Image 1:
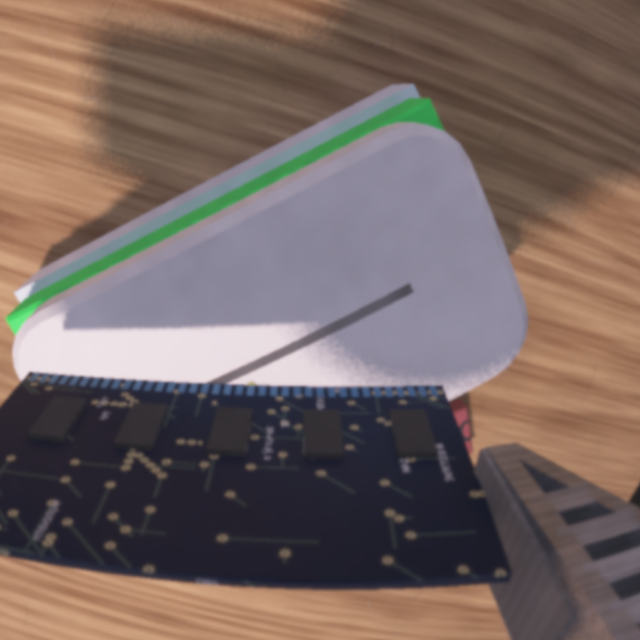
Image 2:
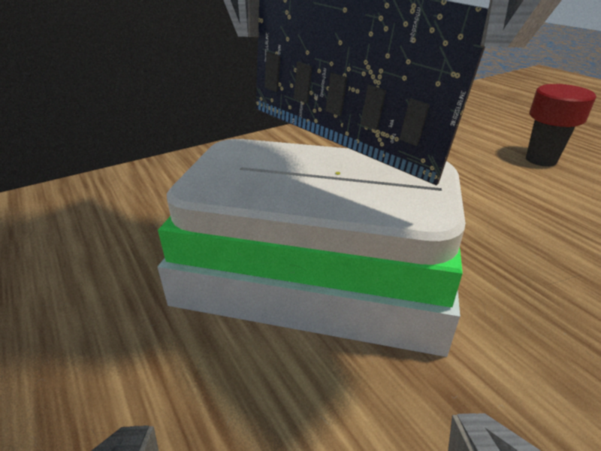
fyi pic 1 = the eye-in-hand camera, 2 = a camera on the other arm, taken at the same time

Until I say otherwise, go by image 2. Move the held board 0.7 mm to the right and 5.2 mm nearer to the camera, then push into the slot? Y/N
No. That move goes the wrong way. Swing the held board's rear end 5.7 degrees to the left, pivoting on its leading end. Turn it 26.7 degrees anticlockwise, as seen from its rear end. Shift the held board 0.7 mm to the right and 5.2 mm further from the camera. Then push it straight in.
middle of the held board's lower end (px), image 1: x=229, y=387
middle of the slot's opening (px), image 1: x=242, y=371
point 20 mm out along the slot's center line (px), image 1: x=243, y=418
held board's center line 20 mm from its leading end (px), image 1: x=215, y=450
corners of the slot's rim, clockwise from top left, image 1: x=87, y=433, x=405, y=285, x=409, y=294, x=92, y=441
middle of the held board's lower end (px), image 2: x=336, y=142
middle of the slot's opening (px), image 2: x=336, y=178
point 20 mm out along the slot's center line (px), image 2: x=338, y=127
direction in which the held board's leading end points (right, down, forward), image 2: [-0.08, 0.79, 0.61]
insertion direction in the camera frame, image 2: [0.02, 0.81, 0.59]
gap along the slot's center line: 16.8 mm
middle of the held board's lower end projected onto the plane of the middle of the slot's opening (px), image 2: x=333, y=185
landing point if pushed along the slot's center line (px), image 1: x=230, y=350
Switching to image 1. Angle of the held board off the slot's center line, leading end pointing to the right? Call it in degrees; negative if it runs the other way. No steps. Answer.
5.1
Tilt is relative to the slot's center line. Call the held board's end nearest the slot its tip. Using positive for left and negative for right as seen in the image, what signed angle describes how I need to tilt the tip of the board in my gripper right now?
5.1°
